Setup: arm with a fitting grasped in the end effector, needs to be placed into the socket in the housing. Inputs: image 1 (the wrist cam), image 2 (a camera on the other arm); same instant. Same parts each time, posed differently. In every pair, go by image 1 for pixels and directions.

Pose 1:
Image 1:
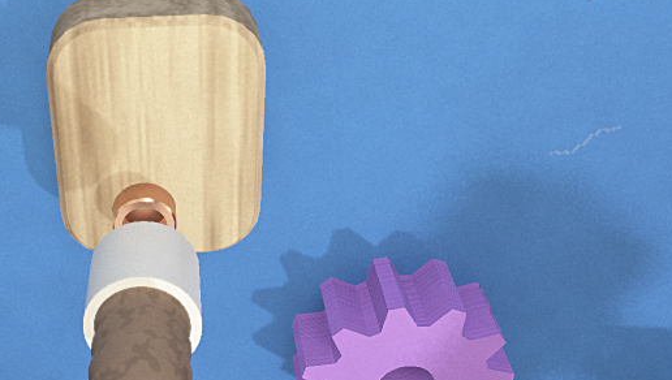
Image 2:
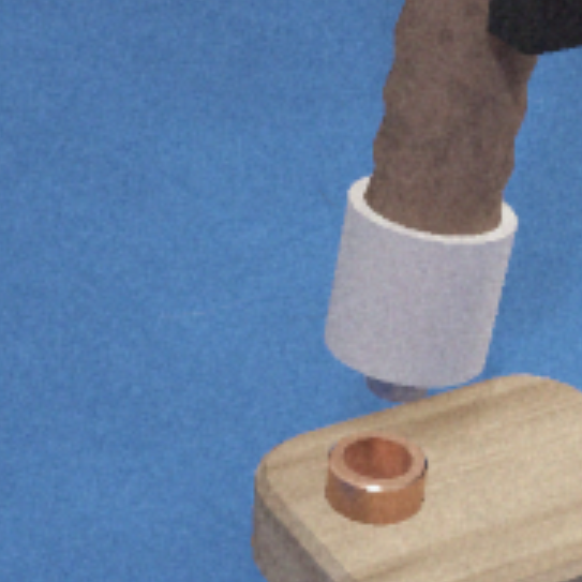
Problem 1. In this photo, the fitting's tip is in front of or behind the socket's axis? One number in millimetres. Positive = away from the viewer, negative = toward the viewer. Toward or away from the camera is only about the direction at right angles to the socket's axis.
-1.4
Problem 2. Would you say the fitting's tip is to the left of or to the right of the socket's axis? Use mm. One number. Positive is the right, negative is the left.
0.1
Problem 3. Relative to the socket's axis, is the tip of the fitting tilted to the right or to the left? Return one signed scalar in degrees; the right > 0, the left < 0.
2
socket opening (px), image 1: (144, 225)

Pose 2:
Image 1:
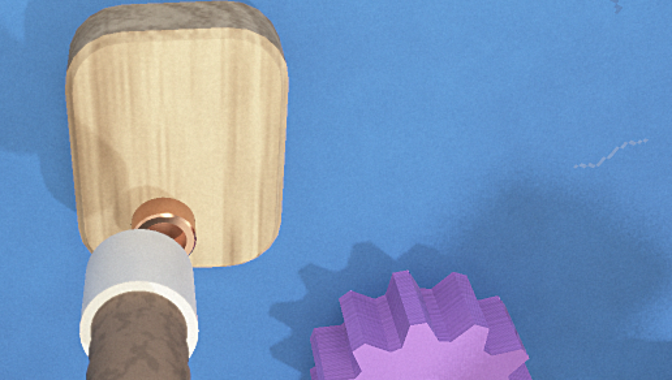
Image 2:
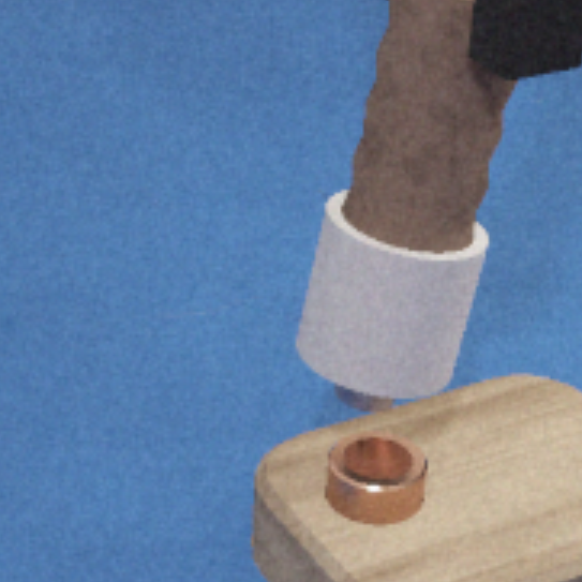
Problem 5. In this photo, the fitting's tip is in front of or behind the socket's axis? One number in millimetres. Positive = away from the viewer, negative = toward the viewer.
-0.1
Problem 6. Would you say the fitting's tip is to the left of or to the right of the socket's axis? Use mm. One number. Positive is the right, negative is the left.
-4.6
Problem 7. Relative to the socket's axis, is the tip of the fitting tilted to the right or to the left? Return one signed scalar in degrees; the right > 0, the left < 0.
0
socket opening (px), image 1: (163, 241)

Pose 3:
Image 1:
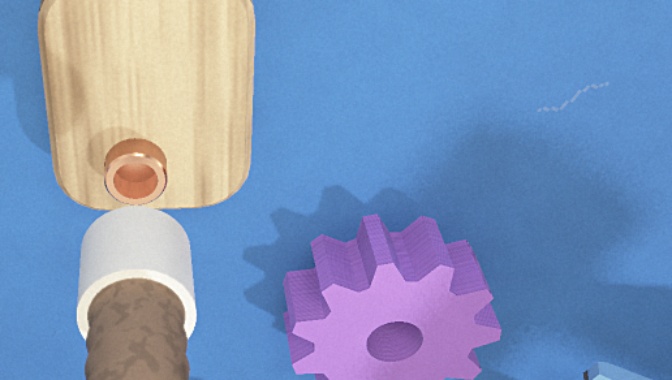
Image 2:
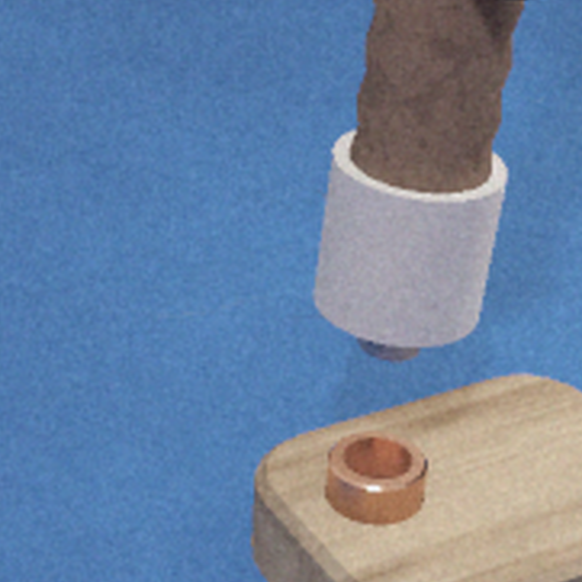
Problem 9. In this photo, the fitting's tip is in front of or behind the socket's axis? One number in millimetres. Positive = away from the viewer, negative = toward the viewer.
0.1
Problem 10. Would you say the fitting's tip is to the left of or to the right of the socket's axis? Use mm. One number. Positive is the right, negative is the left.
0.0
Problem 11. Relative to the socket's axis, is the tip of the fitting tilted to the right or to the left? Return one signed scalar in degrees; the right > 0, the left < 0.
0
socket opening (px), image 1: (135, 180)
